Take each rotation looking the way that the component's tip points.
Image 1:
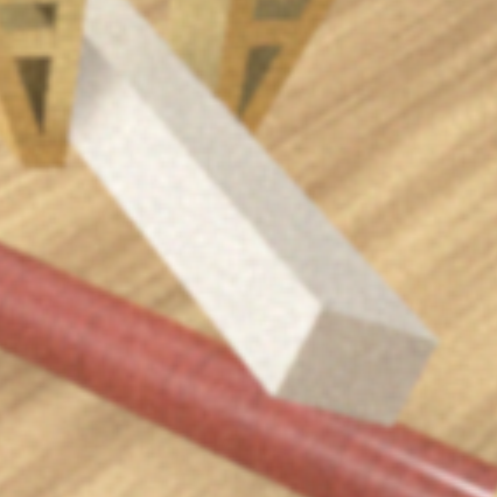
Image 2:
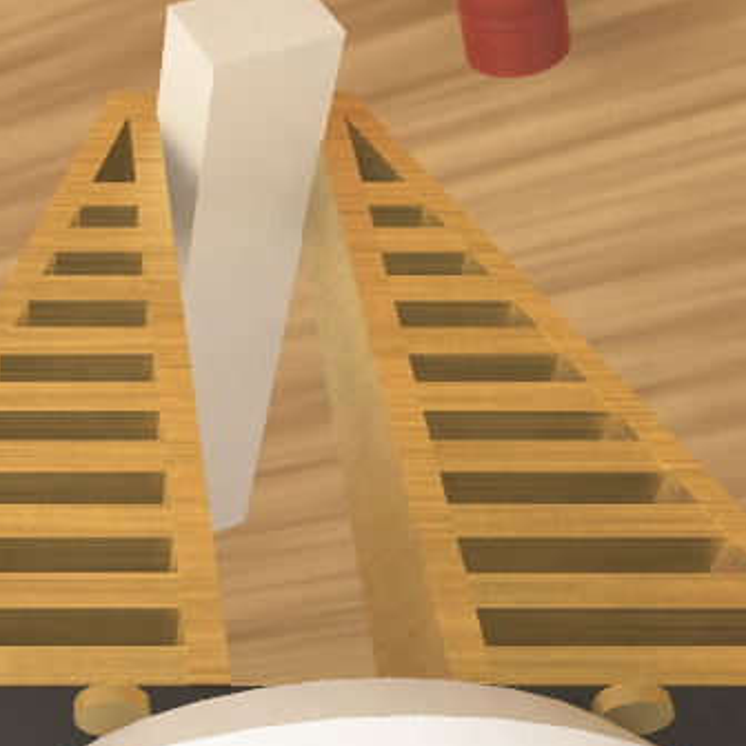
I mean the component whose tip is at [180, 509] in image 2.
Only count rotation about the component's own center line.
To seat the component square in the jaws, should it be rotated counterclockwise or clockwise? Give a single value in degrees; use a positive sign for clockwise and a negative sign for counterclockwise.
22
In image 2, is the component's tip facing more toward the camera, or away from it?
Away
